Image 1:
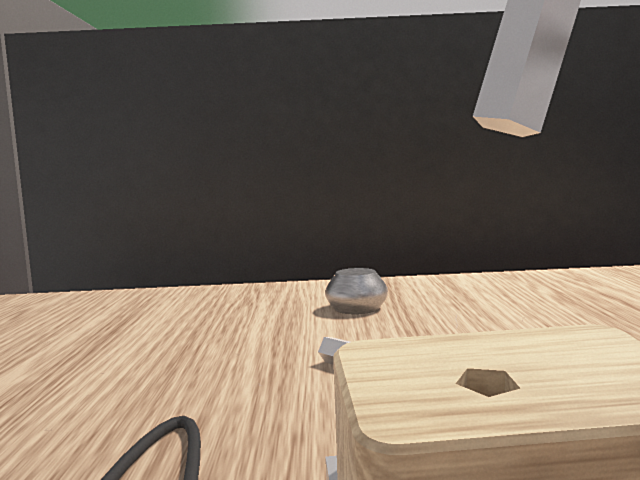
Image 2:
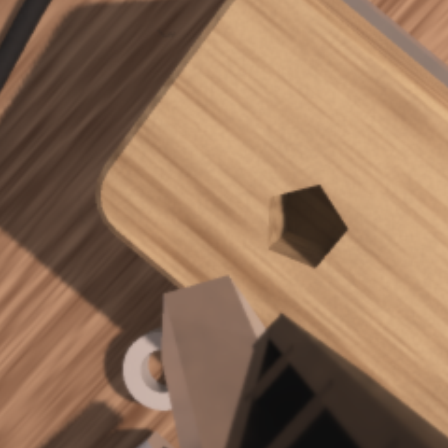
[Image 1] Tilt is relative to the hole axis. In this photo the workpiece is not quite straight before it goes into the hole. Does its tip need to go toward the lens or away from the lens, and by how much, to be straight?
Away from the lens, 15°
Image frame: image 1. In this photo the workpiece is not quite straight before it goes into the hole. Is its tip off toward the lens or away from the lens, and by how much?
Toward the lens, 15°
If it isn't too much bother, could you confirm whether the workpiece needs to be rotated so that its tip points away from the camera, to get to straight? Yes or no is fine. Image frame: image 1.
Yes
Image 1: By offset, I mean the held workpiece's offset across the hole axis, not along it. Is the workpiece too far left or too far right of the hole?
right
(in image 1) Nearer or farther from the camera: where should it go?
farther
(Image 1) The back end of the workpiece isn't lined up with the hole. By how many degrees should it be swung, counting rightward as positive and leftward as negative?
-14°
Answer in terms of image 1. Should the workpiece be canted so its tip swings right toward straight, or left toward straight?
Right
